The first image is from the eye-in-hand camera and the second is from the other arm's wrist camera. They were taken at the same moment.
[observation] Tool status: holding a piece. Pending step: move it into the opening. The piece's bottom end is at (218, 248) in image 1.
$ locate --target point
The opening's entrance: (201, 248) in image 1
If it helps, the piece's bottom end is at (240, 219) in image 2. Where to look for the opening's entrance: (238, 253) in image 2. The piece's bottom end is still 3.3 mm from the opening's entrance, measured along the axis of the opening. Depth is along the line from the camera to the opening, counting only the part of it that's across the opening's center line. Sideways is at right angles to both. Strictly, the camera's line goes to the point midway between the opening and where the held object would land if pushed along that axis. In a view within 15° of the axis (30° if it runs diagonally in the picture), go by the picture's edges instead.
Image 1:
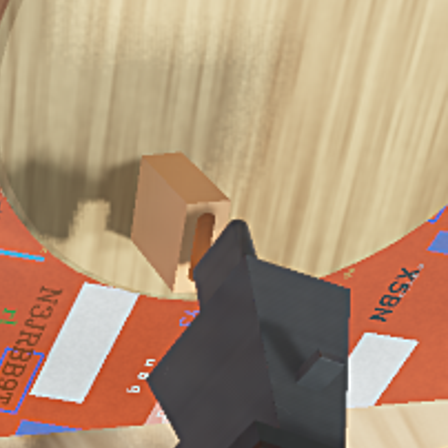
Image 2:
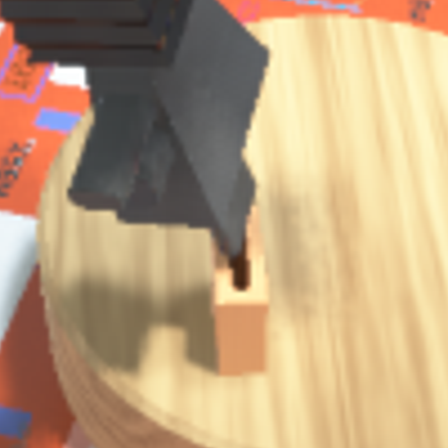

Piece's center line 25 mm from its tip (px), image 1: (256, 400)
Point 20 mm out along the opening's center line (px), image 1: (289, 346)
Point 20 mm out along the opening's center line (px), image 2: (239, 122)
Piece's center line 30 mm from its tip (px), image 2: (148, 45)
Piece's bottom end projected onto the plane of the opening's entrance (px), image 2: (239, 238)
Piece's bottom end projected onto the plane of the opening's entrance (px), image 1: (206, 234)
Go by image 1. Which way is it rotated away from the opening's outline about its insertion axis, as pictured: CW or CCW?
CW
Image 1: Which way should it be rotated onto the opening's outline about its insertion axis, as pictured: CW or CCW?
CCW
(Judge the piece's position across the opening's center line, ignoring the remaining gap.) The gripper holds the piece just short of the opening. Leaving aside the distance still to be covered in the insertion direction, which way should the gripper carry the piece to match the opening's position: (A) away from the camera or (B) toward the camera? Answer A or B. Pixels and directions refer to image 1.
A
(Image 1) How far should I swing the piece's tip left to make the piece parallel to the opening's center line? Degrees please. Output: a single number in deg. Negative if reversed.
17
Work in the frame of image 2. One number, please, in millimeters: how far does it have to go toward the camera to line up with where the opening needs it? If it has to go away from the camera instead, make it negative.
+2.0 mm
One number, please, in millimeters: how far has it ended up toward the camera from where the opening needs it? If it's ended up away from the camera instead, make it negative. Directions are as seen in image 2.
-2.0 mm
